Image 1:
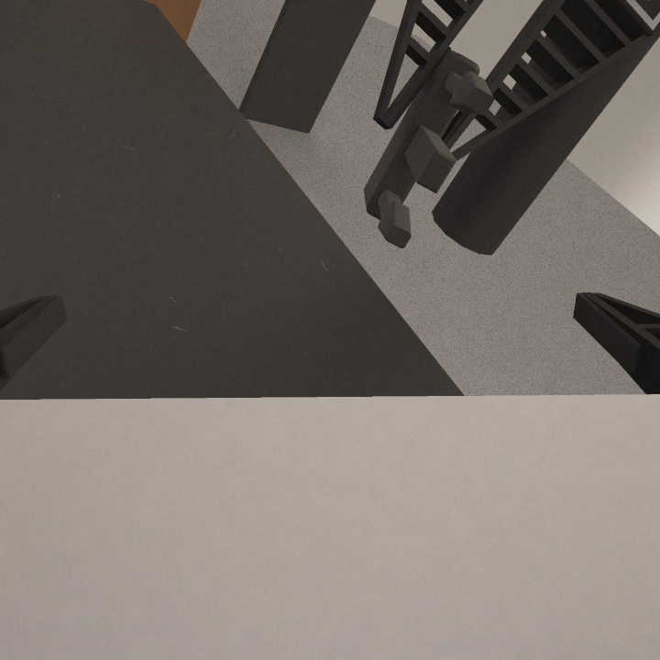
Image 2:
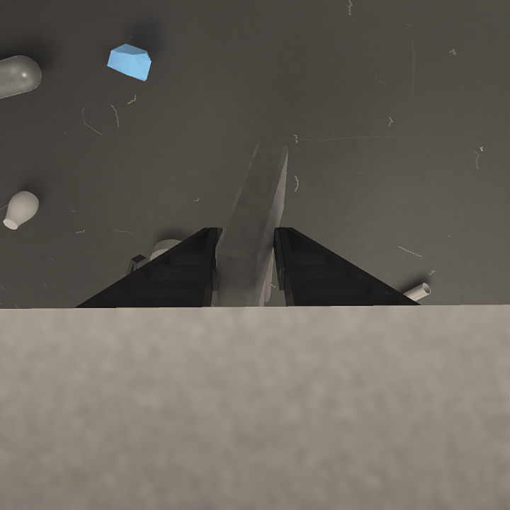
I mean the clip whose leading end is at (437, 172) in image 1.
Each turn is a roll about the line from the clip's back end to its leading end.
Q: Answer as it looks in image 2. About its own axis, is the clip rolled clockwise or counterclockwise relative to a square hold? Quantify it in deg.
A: clockwise, 12°
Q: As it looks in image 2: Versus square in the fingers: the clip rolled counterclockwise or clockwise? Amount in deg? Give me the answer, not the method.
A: clockwise, 12°
